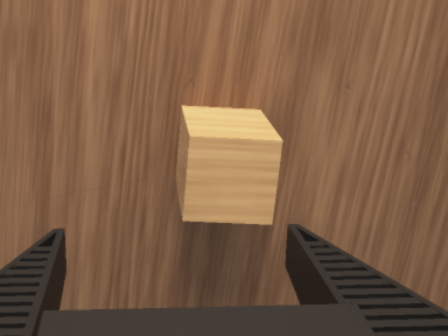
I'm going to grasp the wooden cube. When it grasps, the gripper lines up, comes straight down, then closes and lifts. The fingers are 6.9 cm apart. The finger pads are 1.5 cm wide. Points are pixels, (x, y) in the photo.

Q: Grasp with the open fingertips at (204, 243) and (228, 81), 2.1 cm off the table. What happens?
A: It's held firmly, and lifts cleanly.
